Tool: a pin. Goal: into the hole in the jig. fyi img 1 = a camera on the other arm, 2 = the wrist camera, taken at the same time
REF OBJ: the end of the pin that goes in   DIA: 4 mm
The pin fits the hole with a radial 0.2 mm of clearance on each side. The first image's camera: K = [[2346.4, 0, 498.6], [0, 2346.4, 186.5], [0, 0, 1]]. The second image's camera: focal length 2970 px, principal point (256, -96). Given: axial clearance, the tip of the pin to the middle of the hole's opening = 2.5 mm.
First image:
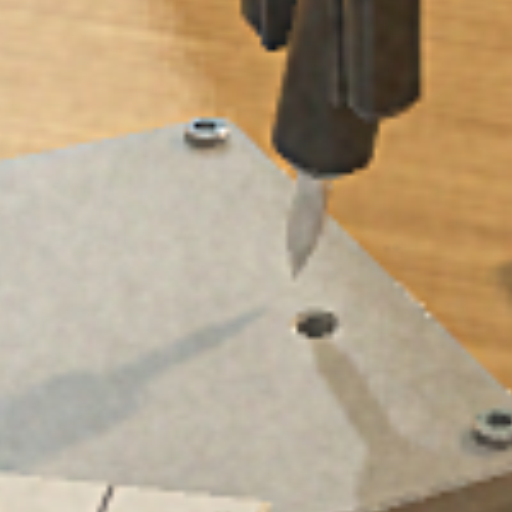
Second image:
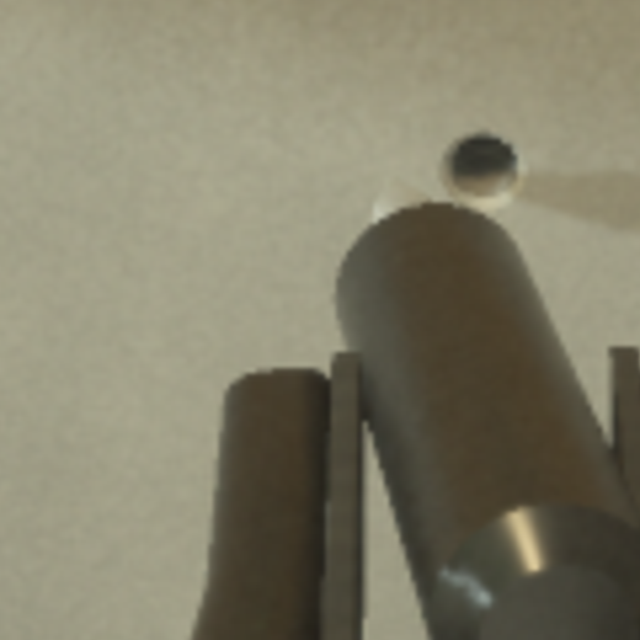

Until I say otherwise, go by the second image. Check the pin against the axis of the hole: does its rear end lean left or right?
Right
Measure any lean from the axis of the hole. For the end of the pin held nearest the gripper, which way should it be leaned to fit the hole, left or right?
left
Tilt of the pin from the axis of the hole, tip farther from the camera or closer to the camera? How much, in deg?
Farther, 6°
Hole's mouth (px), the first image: (315, 323)
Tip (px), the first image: (294, 278)
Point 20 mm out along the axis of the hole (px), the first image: (318, 164)
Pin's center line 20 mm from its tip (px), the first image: (325, 128)
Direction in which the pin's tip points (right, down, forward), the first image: [-0.21, 0.82, 0.52]
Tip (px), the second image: (390, 182)
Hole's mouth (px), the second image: (484, 171)
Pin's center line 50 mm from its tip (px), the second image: (532, 565)
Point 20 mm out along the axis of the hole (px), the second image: (492, 328)
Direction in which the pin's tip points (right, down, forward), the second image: [-0.09, -0.27, 0.96]
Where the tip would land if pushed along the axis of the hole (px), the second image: (390, 164)
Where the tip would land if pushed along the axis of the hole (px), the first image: (293, 297)
